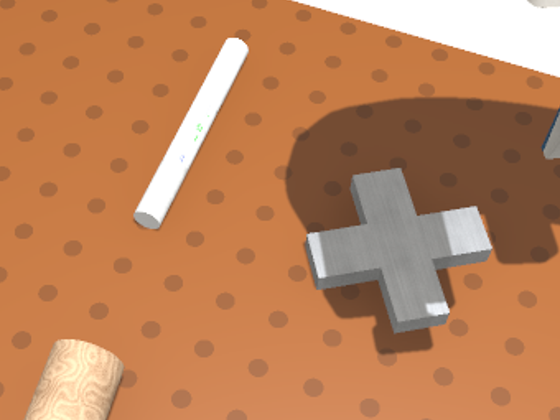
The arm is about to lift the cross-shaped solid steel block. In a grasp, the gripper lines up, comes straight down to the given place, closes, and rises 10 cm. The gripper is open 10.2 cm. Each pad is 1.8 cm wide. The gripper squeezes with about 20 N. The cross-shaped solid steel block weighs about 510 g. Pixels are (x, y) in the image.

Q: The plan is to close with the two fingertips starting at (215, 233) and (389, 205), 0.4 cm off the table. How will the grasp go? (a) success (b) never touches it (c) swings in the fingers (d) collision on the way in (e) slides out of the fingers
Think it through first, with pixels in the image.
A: Way in: a finger hits the cross-shaped solid steel block at (389, 184).
Answer: d
